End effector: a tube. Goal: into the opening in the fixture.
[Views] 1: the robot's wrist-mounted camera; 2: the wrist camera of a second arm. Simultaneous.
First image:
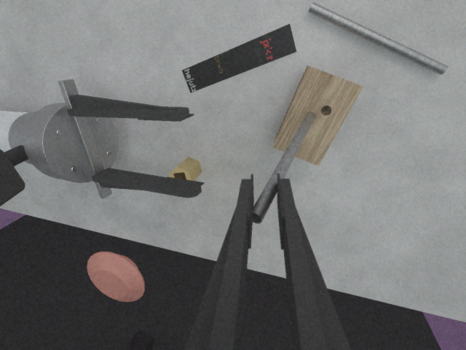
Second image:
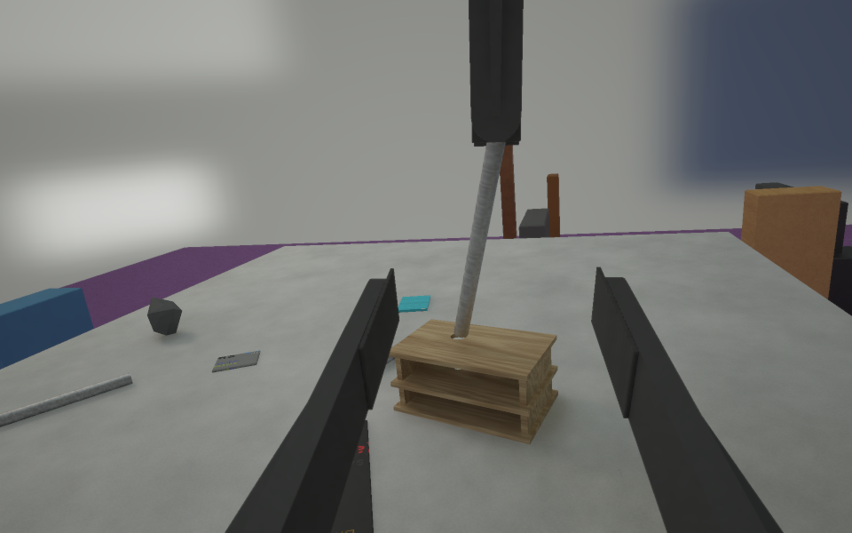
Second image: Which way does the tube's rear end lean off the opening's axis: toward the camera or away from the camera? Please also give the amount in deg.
toward, 16°
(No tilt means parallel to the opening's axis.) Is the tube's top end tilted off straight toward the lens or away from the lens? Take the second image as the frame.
Toward the lens, 16 degrees.
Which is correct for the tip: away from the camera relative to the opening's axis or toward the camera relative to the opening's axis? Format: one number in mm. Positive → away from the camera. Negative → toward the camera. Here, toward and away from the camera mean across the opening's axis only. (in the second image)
-12.2
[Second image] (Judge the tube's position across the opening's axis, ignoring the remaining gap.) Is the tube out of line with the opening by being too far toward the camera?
Yes
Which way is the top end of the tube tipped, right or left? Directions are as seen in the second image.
It's tipped right.
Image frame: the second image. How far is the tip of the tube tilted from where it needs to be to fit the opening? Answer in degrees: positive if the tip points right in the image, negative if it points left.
-12°
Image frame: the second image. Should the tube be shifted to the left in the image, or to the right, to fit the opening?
It should be shifted to the left.
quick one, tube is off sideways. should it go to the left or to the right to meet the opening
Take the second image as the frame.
to the left
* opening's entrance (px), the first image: (326, 110)
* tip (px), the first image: (310, 115)
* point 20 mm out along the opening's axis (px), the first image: (328, 115)
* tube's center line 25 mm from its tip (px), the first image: (302, 130)
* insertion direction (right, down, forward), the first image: [0.24, -0.40, 0.88]
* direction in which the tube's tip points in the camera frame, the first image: [0.45, -0.58, 0.68]
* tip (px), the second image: (460, 333)
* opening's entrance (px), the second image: (458, 336)
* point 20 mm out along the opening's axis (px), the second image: (455, 298)
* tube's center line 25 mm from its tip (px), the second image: (469, 289)
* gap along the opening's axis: 6.8 mm
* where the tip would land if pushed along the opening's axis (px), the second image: (462, 346)
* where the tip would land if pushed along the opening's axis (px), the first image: (310, 114)
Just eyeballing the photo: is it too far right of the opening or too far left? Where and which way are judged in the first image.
It's too far left.
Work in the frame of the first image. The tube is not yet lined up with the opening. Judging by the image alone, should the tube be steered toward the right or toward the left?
Toward the right
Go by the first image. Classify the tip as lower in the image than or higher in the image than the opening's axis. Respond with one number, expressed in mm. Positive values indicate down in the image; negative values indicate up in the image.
3.3
